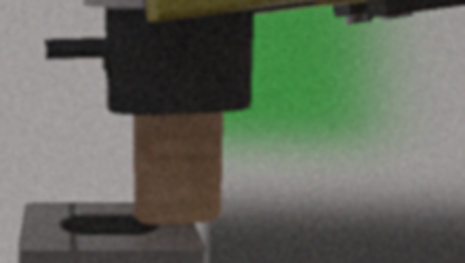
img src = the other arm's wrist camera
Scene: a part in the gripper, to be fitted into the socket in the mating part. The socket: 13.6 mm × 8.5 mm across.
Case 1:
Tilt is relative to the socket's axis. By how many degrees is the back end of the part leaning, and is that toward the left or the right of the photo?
2°, toward the left.
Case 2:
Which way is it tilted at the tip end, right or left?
right
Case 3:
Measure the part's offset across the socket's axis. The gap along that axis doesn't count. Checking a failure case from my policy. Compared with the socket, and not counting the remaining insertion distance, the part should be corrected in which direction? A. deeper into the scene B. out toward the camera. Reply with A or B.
B
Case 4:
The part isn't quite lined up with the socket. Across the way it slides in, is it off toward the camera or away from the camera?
away
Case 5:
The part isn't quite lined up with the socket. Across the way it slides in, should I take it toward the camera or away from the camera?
toward
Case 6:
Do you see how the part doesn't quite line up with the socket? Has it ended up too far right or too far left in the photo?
It's ended up too far right.
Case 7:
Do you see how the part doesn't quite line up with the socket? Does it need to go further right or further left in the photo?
It needs to go further left.
